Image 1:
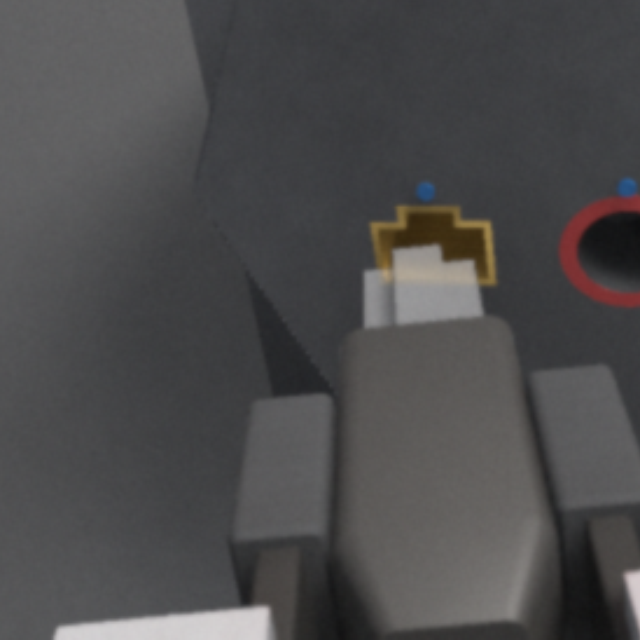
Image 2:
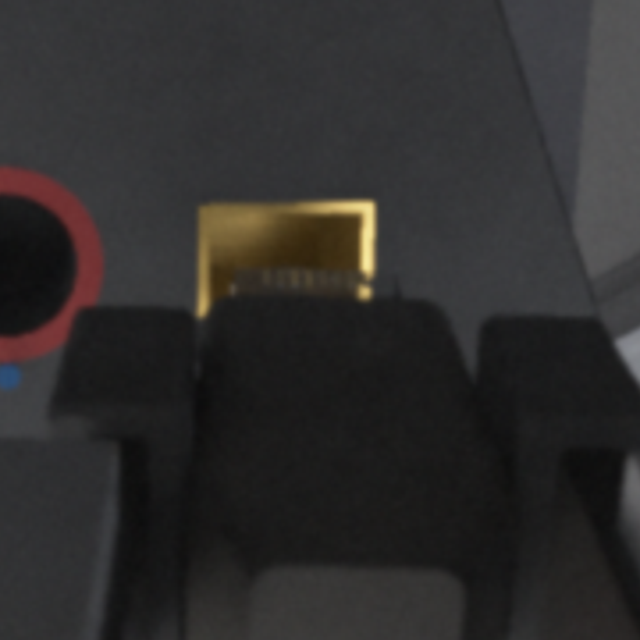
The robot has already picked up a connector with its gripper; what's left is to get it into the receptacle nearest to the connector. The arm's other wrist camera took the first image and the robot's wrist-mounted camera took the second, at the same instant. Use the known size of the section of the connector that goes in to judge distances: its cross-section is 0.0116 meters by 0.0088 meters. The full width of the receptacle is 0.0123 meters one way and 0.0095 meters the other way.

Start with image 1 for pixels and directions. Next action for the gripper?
Tilt the connector's back end 9° left and 8° away from the camera, pivoting on its tip. Move the connector 0.6 mm right and 1.8 mm away from the camera. Then guide it straight in.
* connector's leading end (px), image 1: (421, 290)
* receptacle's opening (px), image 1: (433, 253)
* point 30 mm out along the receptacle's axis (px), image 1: (397, 455)
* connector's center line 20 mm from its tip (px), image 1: (432, 413)
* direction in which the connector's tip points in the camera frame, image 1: [0.00, -0.36, 0.93]
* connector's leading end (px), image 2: (312, 311)
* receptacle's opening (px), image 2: (285, 259)
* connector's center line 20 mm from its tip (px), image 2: (326, 421)
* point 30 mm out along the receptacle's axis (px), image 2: (389, 364)
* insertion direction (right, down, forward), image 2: [-0.15, -0.31, 0.94]
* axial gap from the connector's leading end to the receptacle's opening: 9.1 mm
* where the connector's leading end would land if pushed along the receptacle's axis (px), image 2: (286, 283)
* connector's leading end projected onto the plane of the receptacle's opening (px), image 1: (430, 240)
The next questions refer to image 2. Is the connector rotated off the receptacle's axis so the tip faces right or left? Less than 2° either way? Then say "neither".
right
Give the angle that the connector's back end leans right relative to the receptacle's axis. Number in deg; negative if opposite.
-10
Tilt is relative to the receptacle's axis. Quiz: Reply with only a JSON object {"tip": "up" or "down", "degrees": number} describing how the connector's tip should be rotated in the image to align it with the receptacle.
{"tip": "down", "degrees": 6}
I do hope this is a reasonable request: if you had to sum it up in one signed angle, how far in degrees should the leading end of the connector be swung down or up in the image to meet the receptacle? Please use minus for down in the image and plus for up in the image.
-6°
